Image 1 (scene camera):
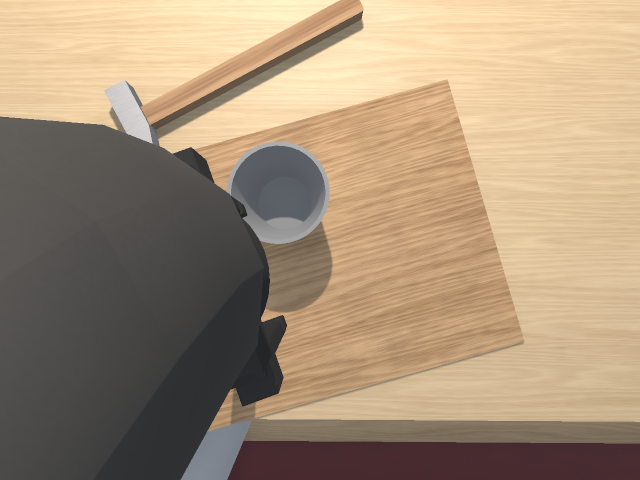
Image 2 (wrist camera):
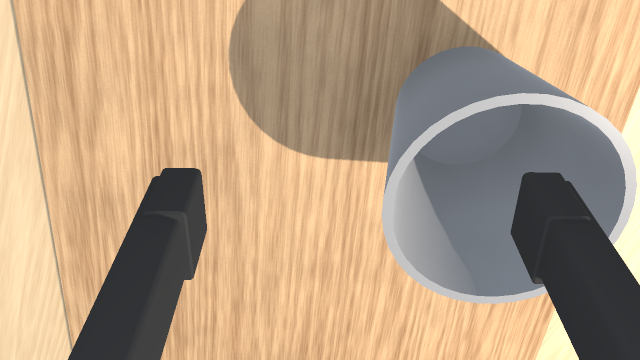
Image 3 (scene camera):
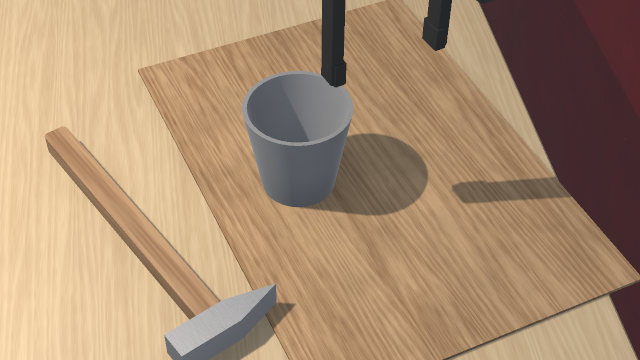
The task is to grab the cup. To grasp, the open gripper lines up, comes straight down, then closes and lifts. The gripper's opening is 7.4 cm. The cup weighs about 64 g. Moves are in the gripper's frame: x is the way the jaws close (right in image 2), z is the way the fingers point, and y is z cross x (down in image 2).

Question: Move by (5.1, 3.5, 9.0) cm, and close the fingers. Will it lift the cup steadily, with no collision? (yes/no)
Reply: no

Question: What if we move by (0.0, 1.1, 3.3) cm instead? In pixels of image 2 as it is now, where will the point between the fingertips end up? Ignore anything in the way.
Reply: (352, 173)

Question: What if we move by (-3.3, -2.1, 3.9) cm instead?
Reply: (235, 60)
